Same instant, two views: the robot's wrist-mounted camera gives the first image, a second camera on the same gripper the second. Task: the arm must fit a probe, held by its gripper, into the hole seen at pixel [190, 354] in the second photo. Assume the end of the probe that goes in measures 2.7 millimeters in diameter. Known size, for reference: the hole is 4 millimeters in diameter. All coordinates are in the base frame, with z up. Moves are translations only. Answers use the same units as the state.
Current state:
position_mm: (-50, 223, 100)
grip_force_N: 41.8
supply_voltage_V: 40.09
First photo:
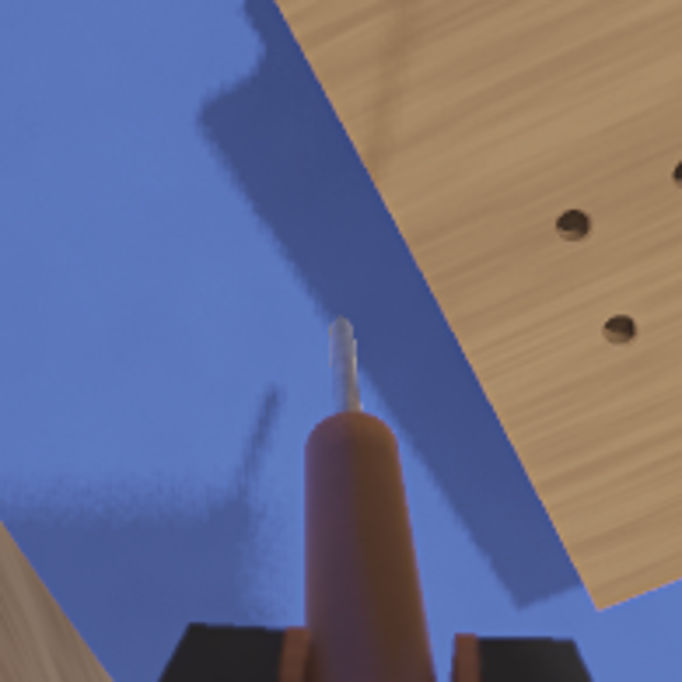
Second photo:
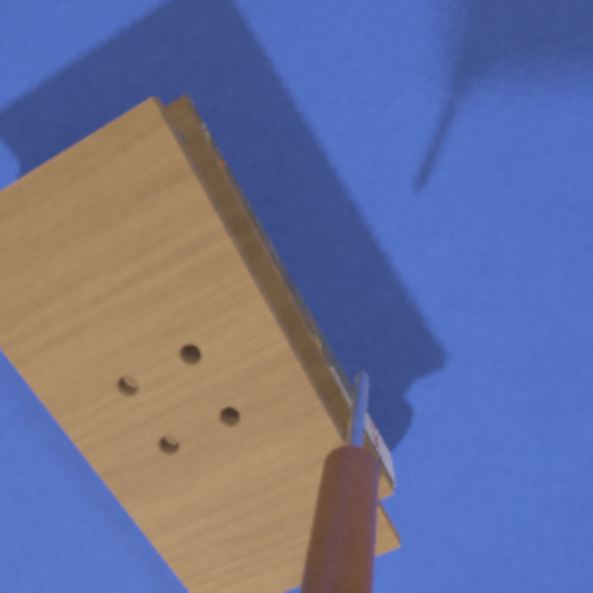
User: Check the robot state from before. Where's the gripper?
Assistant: (-50, 223, 100)

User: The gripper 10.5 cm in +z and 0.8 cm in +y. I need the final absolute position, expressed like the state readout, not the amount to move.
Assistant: (-50, 231, 205)
